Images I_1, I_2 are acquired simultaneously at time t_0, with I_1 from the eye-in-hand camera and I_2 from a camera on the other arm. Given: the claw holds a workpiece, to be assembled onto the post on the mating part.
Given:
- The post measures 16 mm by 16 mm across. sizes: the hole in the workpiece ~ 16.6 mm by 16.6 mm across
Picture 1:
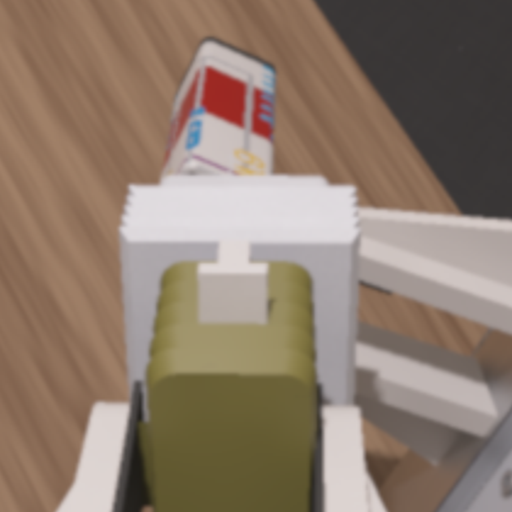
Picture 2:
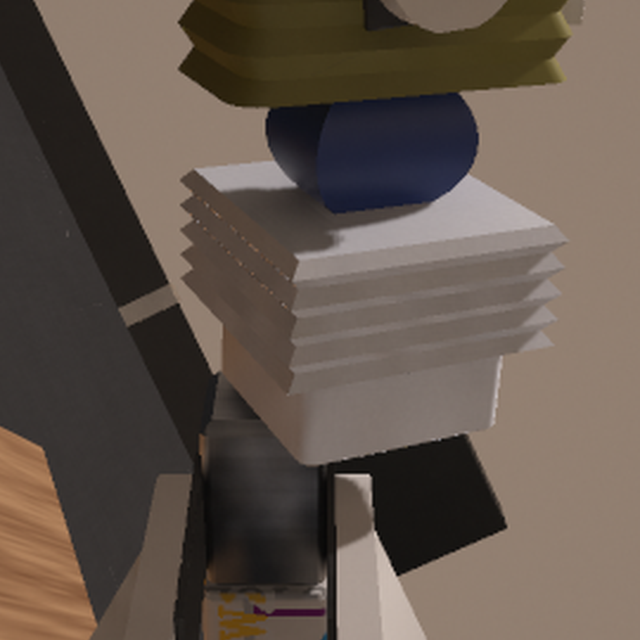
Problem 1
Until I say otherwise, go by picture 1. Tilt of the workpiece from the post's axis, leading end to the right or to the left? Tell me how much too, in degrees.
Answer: 0 degrees
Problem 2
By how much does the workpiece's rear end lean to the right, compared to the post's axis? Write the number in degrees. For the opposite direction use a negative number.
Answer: 0
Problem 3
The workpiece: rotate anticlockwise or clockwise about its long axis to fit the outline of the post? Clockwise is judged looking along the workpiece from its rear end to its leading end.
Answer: Clockwise
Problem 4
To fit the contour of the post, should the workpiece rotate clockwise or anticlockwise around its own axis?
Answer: Clockwise
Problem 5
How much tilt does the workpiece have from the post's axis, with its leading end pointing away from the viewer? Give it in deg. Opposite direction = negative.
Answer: 3
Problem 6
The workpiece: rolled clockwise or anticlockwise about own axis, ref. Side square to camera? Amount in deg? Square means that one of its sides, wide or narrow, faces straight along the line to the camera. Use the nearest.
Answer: Anticlockwise, 3 degrees
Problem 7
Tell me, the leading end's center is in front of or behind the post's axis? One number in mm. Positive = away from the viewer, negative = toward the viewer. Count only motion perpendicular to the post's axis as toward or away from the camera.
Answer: -9.9
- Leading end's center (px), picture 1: x=245, y=249
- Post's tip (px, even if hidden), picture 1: x=203, y=294
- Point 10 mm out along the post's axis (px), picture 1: x=199, y=327
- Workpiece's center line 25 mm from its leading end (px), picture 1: x=241, y=330
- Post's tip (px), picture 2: x=265, y=394
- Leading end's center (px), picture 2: x=354, y=397
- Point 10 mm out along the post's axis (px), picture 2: x=263, y=325
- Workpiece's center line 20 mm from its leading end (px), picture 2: x=363, y=252
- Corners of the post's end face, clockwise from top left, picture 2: x=218, y=370, x=316, y=370, x=315, y=420, x=210, y=420
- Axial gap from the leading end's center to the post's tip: 0.9 mm
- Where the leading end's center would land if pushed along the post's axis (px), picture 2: x=353, y=403
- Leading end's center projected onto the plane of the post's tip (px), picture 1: x=245, y=246
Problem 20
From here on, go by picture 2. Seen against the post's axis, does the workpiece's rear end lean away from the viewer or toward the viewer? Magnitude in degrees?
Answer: Away, 1 degree
